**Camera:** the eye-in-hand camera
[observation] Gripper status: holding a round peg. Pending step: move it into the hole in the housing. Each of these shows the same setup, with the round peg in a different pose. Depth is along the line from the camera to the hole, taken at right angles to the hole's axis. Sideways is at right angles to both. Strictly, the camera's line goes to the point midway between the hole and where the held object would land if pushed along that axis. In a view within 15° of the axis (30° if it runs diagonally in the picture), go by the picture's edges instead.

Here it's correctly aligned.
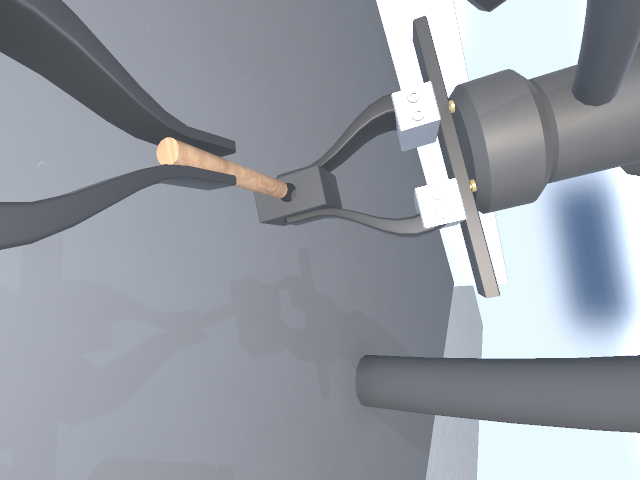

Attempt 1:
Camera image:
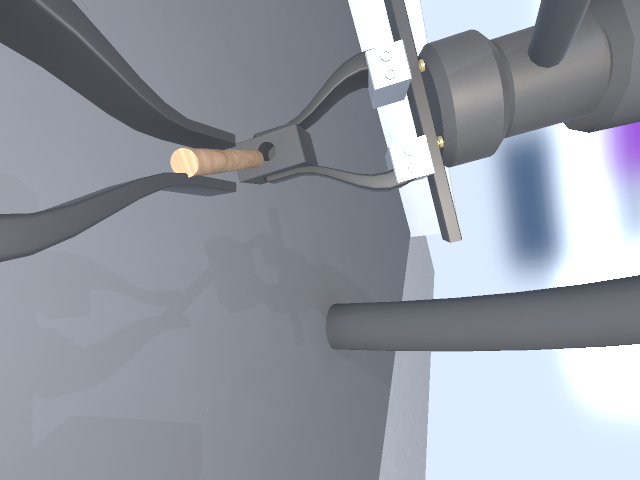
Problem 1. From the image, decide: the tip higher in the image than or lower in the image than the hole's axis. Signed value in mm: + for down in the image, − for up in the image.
4.8

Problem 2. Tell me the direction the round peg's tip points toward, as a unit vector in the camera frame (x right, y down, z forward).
[0.10, -0.23, 0.97]

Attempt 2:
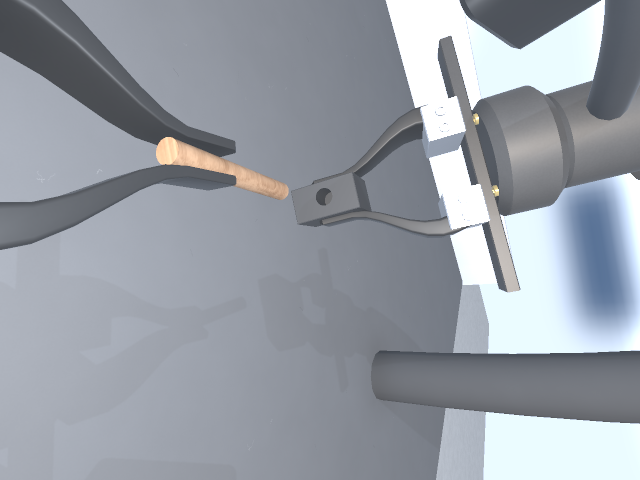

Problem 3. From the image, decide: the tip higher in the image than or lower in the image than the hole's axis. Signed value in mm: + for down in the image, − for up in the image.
4.3

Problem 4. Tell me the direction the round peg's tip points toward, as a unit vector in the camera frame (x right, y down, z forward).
[0.36, 0.04, 0.93]

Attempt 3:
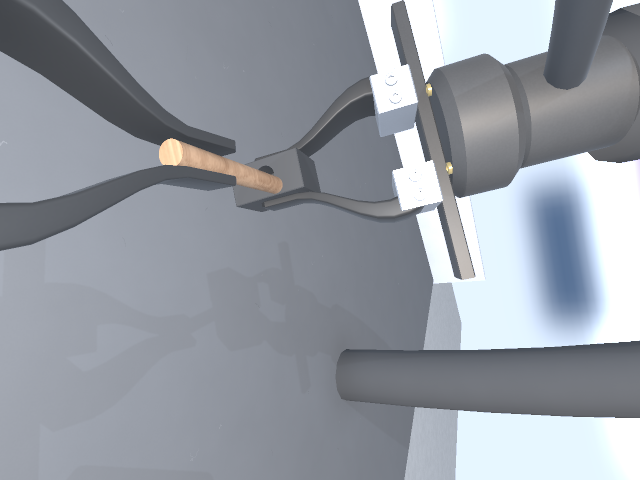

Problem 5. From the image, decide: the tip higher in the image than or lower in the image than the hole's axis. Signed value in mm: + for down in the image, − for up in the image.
2.3

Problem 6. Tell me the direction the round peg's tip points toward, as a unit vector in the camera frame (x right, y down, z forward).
[0.30, -0.01, 0.96]

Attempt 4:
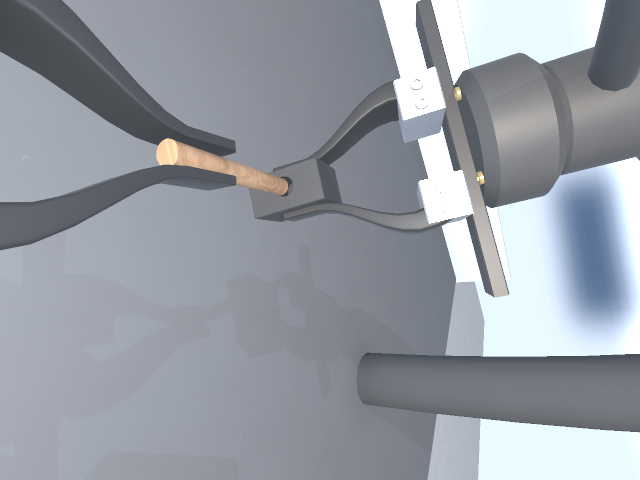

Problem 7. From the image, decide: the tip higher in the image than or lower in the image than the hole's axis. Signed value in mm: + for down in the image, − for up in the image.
0.7

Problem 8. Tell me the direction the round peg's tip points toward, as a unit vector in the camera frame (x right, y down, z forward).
[0.35, 0.00, 0.94]

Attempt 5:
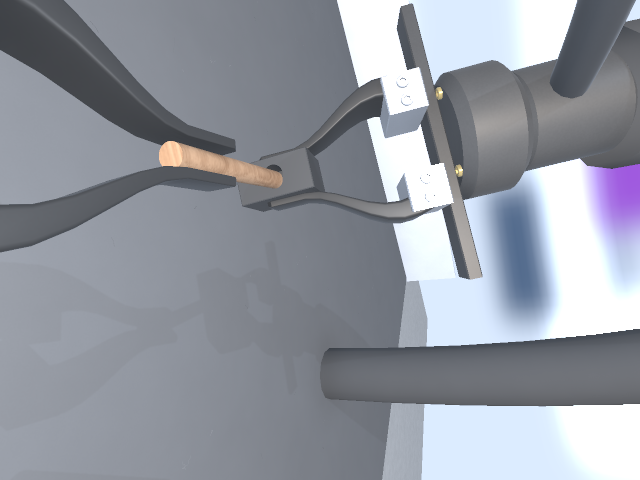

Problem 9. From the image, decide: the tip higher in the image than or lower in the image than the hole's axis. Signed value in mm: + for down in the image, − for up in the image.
1.7

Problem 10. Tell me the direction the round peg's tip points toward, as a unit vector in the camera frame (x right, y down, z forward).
[0.30, -0.06, 0.95]

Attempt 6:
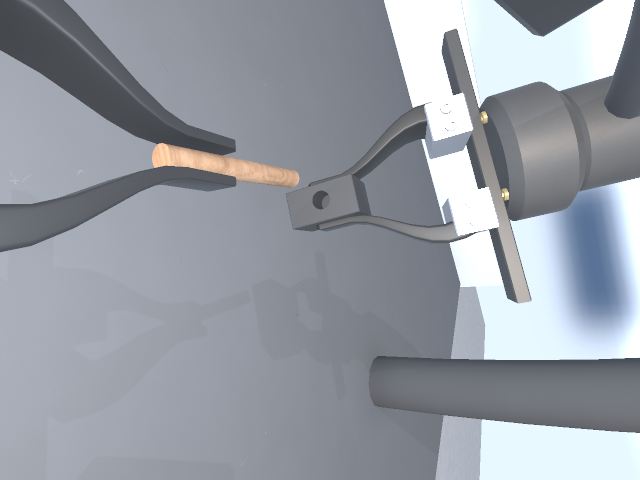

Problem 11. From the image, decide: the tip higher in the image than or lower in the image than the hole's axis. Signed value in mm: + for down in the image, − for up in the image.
-4.0

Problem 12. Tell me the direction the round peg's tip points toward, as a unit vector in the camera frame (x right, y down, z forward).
[0.47, -0.06, 0.88]

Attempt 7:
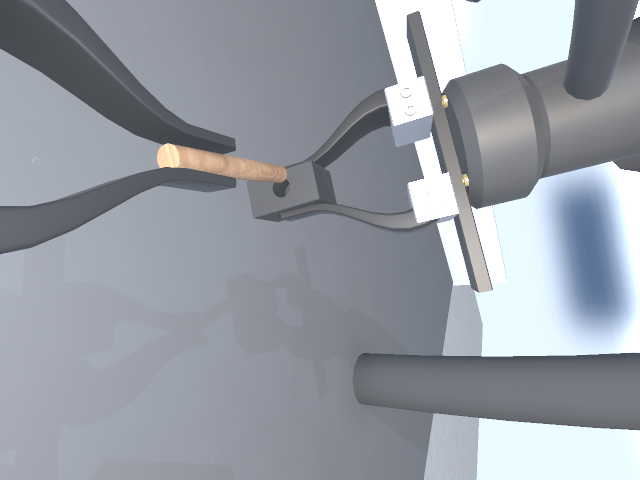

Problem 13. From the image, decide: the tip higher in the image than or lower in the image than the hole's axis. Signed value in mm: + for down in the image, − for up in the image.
-5.2

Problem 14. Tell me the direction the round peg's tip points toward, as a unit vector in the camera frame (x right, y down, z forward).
[0.34, -0.10, 0.93]
